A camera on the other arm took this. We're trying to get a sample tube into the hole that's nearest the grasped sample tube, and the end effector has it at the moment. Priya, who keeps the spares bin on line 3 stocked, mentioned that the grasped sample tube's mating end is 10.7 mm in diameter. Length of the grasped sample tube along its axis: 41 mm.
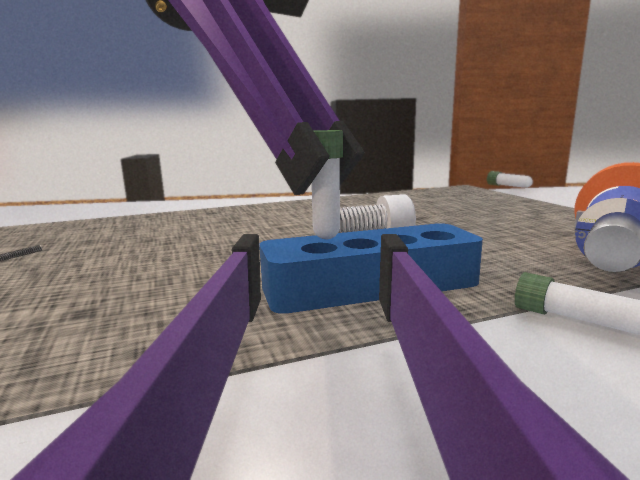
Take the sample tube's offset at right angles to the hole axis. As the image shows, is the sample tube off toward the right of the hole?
Yes
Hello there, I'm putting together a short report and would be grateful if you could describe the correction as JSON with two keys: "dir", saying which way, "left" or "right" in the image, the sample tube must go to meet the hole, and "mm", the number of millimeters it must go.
{"dir": "left", "mm": 3.0}
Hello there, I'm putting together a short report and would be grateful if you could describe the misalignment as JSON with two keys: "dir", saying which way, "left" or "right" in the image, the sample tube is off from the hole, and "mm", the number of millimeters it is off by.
{"dir": "right", "mm": 3.0}
